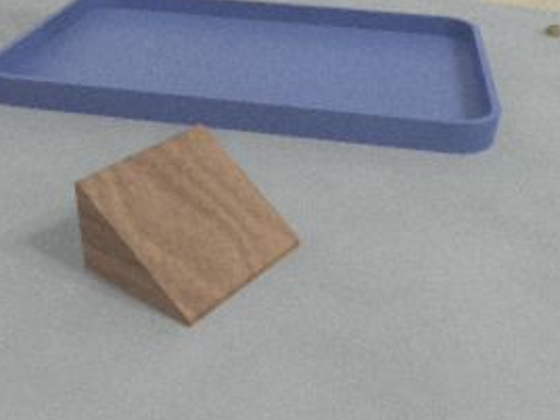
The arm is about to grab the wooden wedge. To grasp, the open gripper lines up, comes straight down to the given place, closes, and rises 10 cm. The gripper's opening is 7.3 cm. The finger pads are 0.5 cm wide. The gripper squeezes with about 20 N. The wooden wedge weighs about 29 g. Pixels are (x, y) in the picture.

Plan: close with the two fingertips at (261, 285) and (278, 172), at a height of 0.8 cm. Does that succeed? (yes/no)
no
